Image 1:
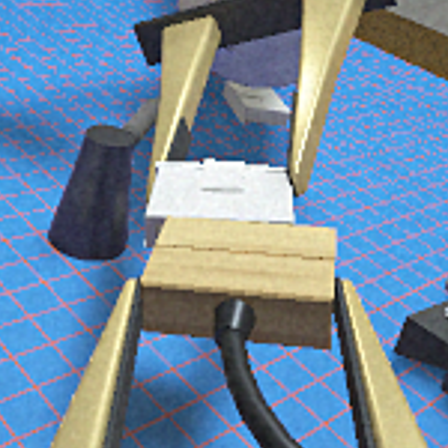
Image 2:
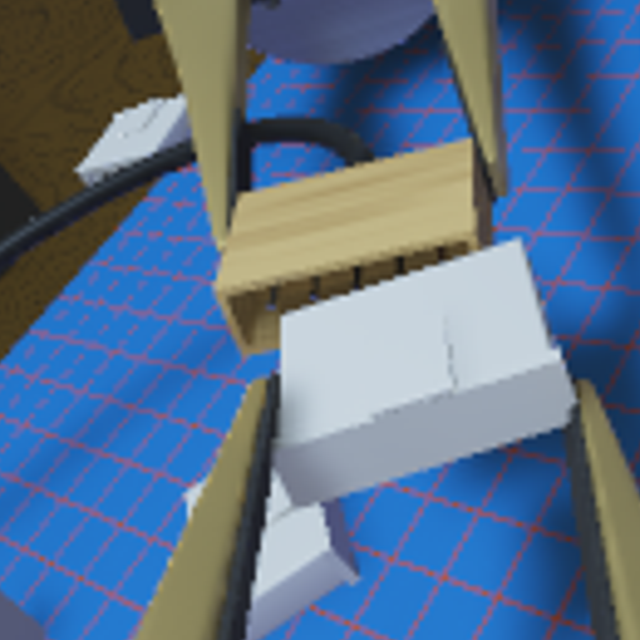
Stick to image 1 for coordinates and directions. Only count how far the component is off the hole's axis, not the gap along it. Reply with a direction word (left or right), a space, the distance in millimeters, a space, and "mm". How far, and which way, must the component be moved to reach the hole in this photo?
right 7 mm
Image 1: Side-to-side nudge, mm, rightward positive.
7 mm
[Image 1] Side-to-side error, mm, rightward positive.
-7 mm
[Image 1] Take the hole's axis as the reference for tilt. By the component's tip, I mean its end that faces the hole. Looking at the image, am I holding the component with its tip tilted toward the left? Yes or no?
No
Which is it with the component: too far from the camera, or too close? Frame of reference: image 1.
Too far from the camera, 2 mm.
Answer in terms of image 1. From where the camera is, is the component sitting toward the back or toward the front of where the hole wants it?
back
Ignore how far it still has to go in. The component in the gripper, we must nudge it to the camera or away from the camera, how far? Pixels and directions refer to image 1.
To the camera, 2 mm.
